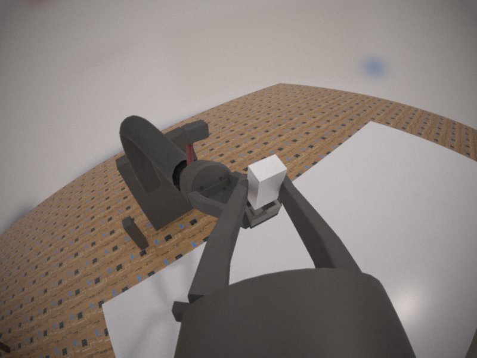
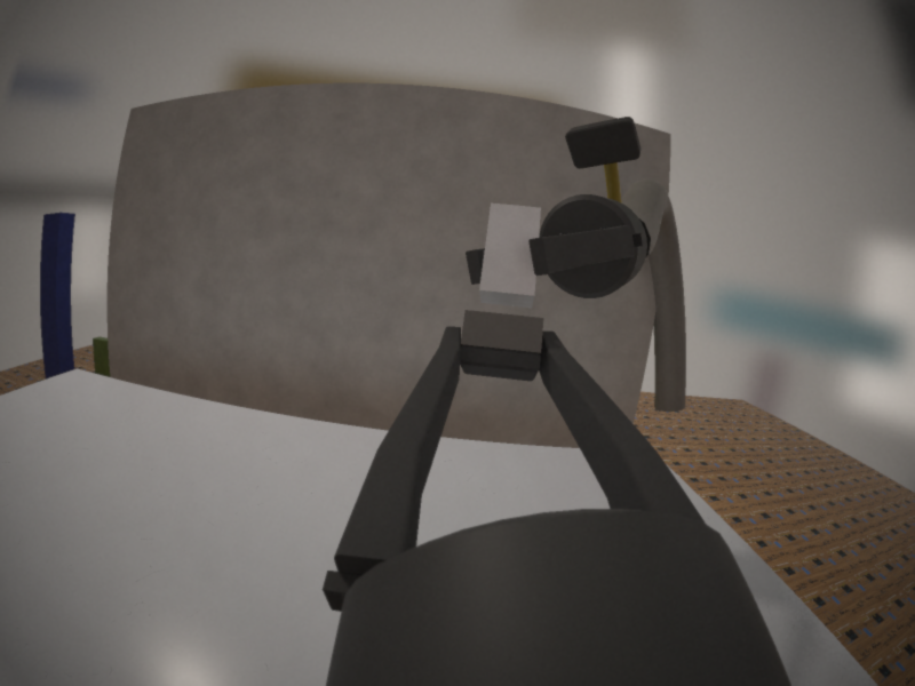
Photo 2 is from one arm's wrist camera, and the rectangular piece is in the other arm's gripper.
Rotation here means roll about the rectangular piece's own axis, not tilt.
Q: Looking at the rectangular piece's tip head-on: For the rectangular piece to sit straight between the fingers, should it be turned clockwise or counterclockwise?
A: Counterclockwise
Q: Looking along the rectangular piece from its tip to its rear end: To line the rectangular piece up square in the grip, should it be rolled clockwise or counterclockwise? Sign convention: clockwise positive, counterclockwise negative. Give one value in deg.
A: -30
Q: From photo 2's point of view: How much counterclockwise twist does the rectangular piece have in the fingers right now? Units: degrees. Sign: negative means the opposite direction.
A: -30
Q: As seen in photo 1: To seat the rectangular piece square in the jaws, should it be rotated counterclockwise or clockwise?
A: Clockwise
